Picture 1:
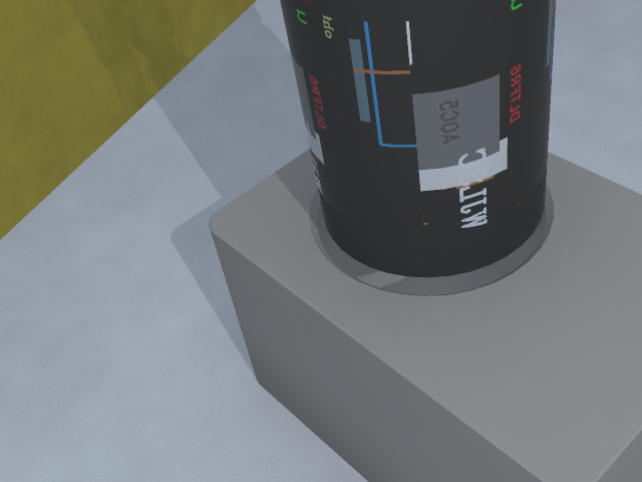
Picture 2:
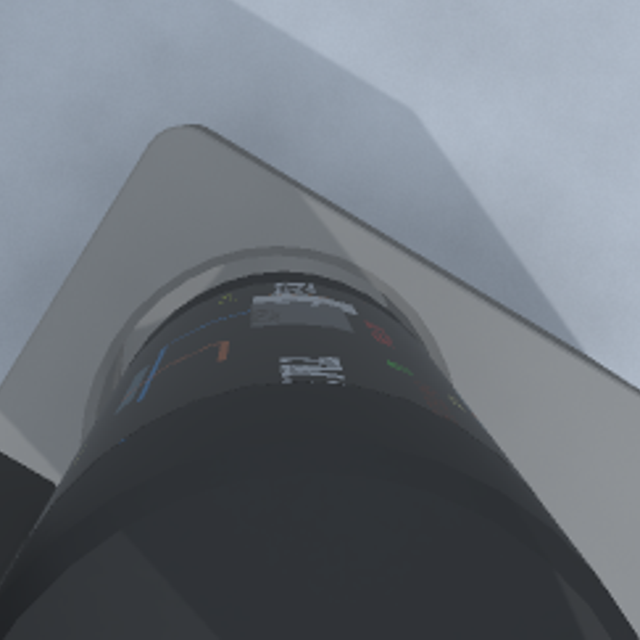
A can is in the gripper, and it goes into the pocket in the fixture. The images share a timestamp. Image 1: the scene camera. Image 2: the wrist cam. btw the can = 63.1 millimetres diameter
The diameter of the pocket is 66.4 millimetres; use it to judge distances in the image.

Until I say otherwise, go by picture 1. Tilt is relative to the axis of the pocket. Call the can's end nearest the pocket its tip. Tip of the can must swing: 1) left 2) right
1

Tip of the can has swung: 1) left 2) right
2

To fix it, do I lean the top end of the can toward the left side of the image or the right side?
Right side

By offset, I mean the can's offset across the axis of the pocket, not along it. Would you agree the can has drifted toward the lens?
Yes

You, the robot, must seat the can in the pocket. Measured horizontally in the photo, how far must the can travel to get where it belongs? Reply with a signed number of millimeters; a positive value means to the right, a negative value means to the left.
-0.9 mm

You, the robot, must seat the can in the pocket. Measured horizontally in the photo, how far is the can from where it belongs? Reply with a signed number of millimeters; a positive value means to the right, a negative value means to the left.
+0.9 mm

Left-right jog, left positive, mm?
0.9 mm
